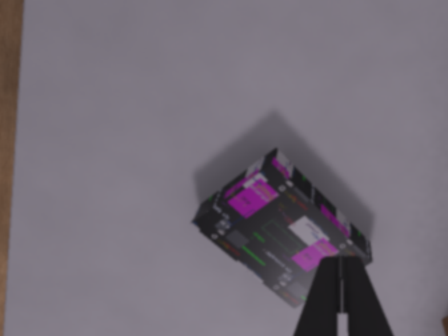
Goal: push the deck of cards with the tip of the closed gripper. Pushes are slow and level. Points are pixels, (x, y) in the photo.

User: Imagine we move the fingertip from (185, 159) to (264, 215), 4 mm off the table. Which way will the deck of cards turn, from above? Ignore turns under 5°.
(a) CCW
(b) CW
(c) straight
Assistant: c

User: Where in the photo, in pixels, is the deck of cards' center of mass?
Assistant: (285, 233)

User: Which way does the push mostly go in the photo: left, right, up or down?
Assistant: right
